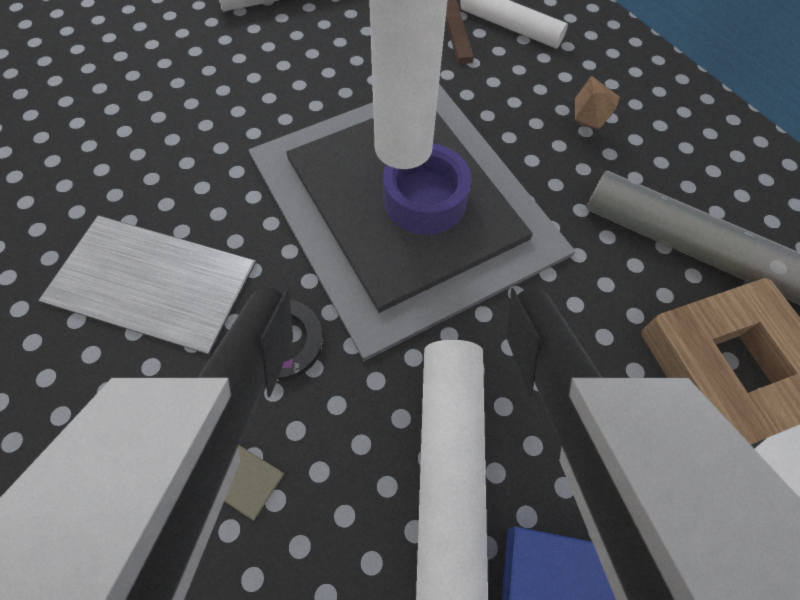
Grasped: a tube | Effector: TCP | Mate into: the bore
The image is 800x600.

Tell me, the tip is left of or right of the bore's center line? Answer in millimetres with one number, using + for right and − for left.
-10.3
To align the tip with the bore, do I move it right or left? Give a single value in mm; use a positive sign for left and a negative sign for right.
-10.3
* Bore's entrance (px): (427, 176)
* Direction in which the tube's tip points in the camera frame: [-0.02, 0.45, 0.89]
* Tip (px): (403, 146)
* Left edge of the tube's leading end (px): (374, 144)
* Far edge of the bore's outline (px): (428, 152)
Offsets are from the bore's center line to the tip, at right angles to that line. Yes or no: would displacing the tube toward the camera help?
No
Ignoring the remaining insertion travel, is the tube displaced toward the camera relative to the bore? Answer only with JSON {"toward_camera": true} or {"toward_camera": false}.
{"toward_camera": true}
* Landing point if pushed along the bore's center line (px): (402, 180)
